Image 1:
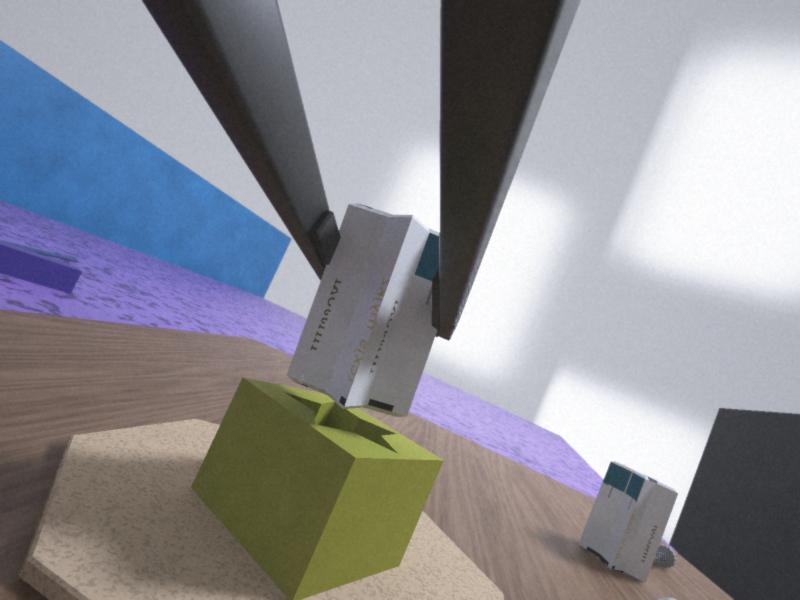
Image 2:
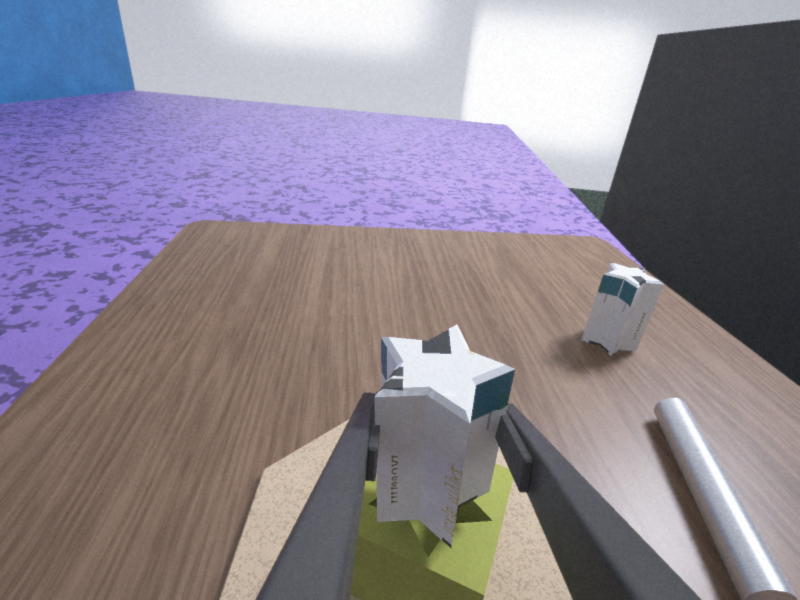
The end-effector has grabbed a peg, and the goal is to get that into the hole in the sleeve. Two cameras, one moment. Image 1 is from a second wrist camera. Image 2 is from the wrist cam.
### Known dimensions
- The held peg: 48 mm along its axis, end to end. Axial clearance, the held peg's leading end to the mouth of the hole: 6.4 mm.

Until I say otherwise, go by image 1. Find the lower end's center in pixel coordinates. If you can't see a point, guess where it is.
x=346, y=395
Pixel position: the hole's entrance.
x=346, y=420
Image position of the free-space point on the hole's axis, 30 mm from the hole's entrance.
x=391, y=317
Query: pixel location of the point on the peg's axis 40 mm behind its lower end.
x=398, y=252
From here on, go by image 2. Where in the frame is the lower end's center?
x=428, y=492
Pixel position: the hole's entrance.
x=430, y=494
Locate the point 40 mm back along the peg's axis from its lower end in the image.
x=437, y=387
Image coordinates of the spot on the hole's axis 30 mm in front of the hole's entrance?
x=443, y=419
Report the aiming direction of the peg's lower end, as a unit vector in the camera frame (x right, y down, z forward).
[-0.02, 0.84, 0.55]
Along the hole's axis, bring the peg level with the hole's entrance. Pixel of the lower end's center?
x=426, y=506
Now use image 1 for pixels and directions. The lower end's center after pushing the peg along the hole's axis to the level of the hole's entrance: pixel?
x=336, y=418
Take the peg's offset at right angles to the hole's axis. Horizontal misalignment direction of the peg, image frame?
left
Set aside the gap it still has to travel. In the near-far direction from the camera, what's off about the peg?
It's too near the camera.
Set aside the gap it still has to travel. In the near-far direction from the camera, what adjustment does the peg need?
Move it farther from the camera.
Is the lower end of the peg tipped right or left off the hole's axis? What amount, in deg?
Right, 4°
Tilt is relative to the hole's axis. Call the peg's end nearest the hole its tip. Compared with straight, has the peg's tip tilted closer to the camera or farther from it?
Farther from the camera.
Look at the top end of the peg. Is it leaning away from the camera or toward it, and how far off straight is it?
Toward the camera, 3 degrees
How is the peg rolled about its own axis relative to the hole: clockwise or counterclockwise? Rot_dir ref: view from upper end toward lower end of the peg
Counterclockwise
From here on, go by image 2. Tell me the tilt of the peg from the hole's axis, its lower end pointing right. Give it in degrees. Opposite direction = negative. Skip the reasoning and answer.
3
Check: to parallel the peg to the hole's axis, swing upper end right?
Yes
